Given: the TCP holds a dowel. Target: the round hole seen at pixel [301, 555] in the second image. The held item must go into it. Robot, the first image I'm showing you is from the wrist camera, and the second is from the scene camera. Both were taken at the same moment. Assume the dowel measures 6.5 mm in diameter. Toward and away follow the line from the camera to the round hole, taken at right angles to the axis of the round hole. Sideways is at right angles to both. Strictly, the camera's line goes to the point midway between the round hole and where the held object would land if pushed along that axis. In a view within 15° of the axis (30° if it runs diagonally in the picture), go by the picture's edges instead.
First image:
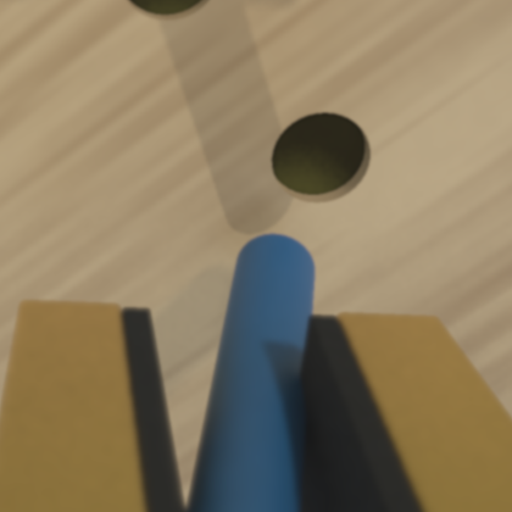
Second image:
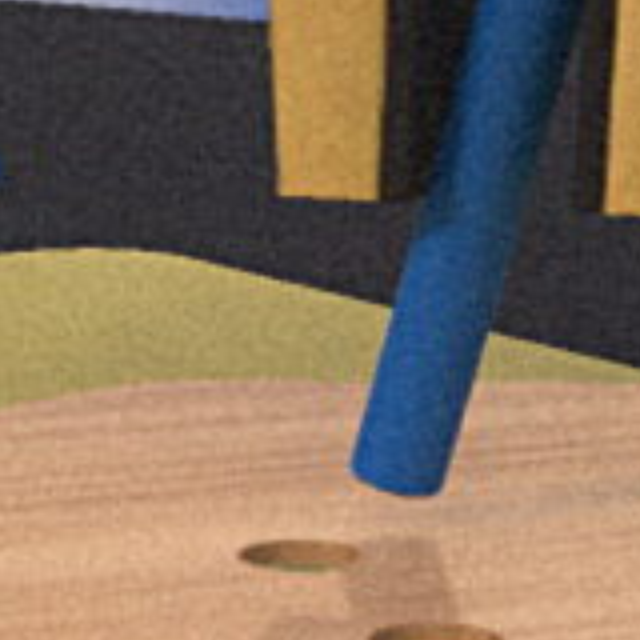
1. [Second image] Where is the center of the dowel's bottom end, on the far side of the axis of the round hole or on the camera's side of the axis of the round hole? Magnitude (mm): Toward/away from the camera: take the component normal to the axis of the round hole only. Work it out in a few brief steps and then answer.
The second image: tip at (394, 481), round hole at (301, 555)
The first image: tip at (275, 266), round hole at (320, 158)
Let g be the gap along the axis, d the offset away from the second image's camera, and s the offset to the right in the second image
s ≈ 6.1 mm
In the second image it looks 5.0 mm out along the axis: 0.97 g + 0.26 d = 5.0
In the first image it looks 6.0 mm out along the axis: 0.44 g + 0.86 d - 0.27 s = 6.0
Solving: g = 3.2 mm, d = 7.2 mm
Answer: far side, 7.2 mm

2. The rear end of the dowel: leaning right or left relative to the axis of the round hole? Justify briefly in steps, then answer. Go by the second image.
Tip at (394, 481)
30 mm back along its center line: (519, 48)
If it were straight, that would be at (405, 29)
The difference has a component of 113.2 px right
At about 15.65 px/mm, that's 113.2 / 15.65 = 7.2 mm
Its rear end leans asin(7.2 / 30) = 14° that way, so its tip points left
Answer: right

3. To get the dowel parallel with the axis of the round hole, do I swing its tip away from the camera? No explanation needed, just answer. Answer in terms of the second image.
no
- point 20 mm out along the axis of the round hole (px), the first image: (390, 267)
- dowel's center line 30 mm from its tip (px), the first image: (246, 480)
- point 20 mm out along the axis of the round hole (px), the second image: (305, 252)
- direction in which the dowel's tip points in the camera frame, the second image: [-0.23, 0.89, 0.40]
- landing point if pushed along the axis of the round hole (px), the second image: (393, 529)
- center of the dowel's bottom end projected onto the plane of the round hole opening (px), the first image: (267, 249)

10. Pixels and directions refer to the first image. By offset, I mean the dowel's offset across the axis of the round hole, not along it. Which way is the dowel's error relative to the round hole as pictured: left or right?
Left

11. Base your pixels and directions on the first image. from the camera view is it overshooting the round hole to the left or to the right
to the left

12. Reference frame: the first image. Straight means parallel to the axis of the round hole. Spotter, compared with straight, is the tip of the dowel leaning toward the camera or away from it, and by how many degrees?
Away from the camera, 7°

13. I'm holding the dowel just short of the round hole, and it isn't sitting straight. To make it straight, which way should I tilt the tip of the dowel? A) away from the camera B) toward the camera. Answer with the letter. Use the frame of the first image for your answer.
B
